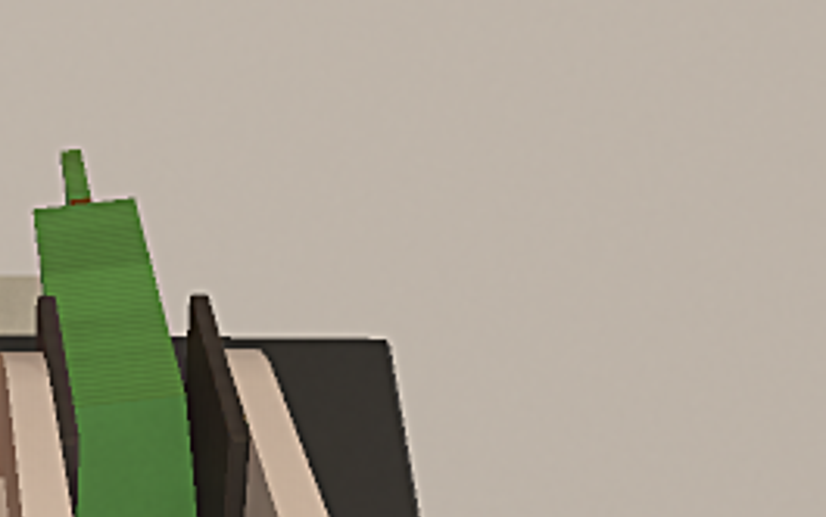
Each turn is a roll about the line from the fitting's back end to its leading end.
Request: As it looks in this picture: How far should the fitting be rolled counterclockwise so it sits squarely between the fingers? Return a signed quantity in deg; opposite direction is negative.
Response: -7.2

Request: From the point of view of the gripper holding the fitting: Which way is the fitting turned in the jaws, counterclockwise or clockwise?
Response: counterclockwise
